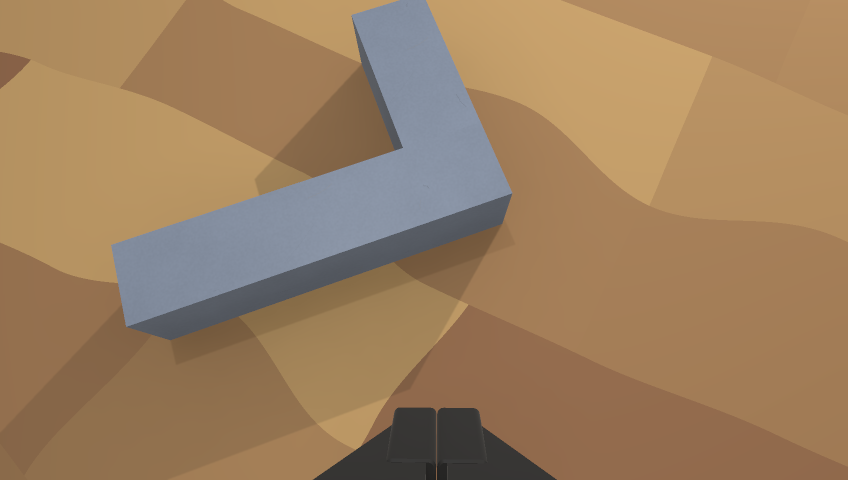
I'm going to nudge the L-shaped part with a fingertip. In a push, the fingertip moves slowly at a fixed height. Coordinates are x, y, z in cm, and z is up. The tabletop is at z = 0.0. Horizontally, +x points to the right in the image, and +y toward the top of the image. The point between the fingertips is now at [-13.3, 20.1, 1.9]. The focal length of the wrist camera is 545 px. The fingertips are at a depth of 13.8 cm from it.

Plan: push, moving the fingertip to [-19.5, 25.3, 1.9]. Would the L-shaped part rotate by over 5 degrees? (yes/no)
yes
